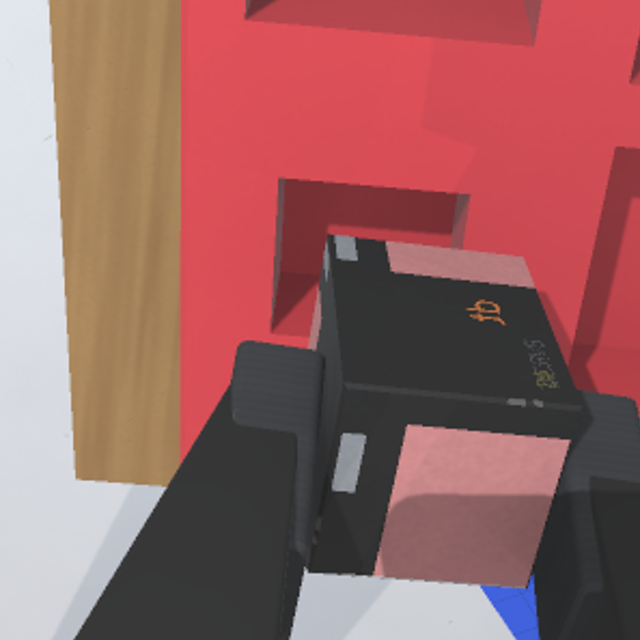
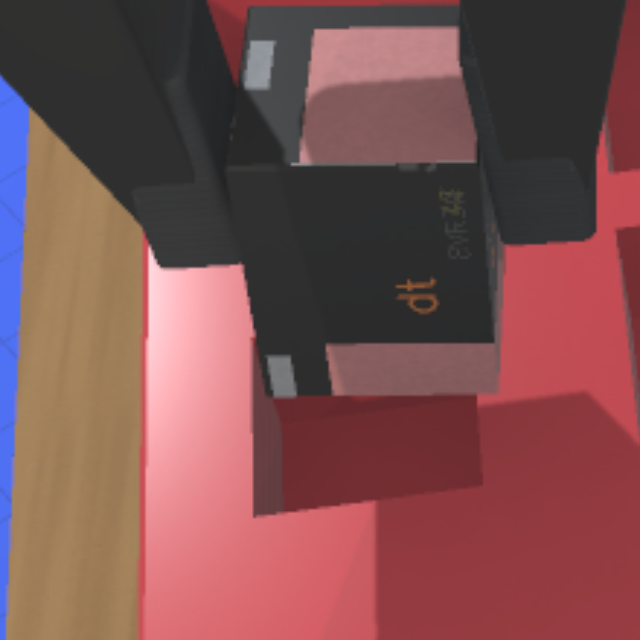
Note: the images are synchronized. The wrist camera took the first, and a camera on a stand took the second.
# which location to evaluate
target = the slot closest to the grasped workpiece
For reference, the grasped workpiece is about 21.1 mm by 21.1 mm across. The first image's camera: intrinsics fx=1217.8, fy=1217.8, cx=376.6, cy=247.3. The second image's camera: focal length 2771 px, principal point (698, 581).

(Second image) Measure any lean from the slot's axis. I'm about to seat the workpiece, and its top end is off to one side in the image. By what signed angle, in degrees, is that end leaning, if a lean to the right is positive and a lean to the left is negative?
6°
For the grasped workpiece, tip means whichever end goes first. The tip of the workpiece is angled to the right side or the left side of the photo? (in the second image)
It is angled to the left side.
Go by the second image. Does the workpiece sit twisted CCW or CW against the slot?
It sits twisted 5° CW.
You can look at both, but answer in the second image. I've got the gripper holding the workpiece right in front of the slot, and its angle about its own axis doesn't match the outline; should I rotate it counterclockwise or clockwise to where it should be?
Rotate it 5° counterclockwise.
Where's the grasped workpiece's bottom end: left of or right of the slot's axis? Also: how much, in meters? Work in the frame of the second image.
0.0049 m right
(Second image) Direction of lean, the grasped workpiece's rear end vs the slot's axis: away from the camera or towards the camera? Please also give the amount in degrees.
3° away
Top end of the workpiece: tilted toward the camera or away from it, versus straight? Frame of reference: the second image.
Away
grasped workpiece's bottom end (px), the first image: (407, 328)
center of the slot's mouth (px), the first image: (366, 266)
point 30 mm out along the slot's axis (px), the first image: (358, 433)
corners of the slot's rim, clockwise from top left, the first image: (278, 177), (470, 194), (447, 348), (270, 334)
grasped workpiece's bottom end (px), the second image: (389, 314)
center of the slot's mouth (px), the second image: (364, 410)
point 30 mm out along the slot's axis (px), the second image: (299, 203)
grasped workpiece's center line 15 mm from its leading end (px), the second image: (374, 196)
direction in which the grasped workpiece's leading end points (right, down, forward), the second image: [0.00, 0.63, 0.78]
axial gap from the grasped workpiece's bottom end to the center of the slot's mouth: 0.0128 m
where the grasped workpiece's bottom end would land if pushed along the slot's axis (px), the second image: (413, 398)
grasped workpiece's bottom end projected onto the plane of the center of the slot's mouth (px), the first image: (407, 265)
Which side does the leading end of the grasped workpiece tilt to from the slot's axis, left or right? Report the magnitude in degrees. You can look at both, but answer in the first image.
6° left
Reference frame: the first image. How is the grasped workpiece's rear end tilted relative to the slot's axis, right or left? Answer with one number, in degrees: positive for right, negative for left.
6
